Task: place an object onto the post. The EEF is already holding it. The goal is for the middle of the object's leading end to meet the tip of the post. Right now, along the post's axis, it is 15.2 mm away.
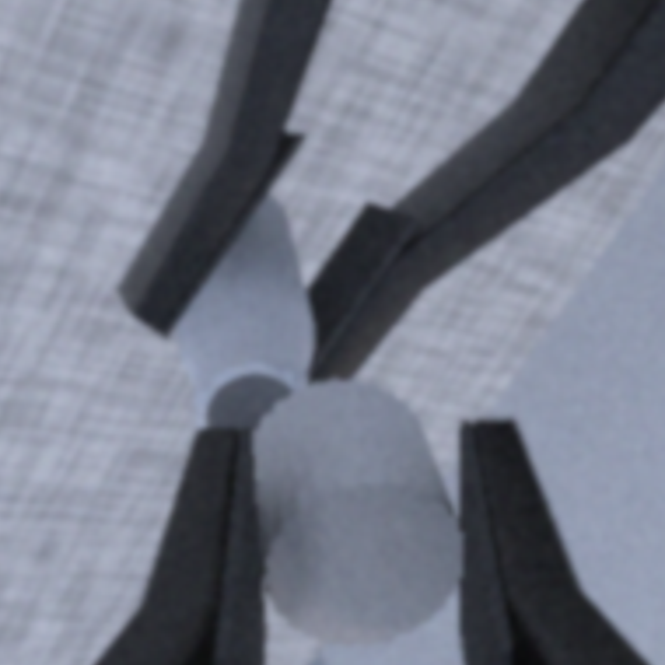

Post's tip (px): (254, 418)
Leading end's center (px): (337, 457)
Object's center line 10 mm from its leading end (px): (352, 515)
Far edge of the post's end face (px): (263, 470)
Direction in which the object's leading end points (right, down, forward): [-0.17, -0.46, 0.87]
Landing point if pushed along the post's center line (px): (323, 395)

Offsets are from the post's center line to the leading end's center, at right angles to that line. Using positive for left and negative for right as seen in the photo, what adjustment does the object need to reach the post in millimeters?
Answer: +8 mm

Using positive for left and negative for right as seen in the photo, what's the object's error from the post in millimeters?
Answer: -8 mm

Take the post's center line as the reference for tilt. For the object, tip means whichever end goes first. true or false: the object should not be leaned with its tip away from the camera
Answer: false

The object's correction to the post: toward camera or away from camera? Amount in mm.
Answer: Away from camera, 1 mm.

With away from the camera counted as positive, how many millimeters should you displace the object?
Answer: 1 mm
